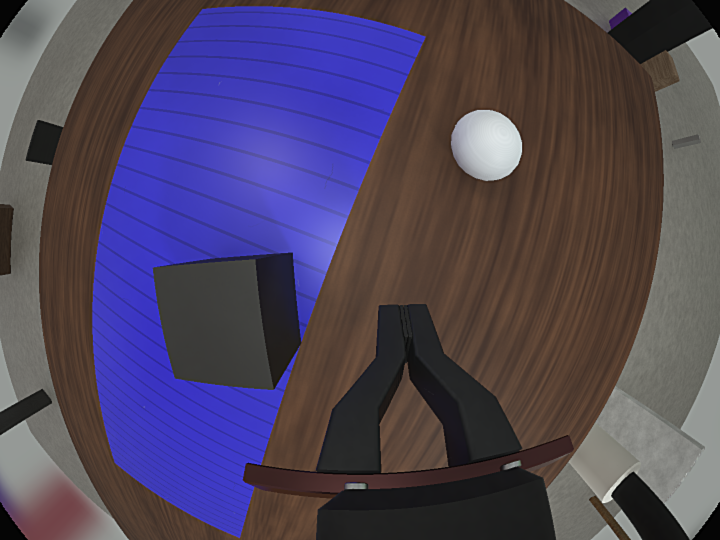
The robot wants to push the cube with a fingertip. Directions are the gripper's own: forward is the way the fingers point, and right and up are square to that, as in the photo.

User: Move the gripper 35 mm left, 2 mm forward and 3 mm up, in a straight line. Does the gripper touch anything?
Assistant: No

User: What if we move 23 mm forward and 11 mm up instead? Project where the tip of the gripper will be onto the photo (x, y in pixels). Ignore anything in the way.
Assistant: (397, 265)

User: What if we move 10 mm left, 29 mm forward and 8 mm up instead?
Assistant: (374, 263)

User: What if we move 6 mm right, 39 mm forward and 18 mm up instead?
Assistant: (407, 234)

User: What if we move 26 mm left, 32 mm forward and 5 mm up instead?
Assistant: (342, 264)

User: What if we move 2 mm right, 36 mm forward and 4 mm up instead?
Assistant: (396, 261)

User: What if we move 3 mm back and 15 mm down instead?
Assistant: (398, 347)

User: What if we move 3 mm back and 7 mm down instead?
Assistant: (400, 335)

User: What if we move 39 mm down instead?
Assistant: (394, 370)
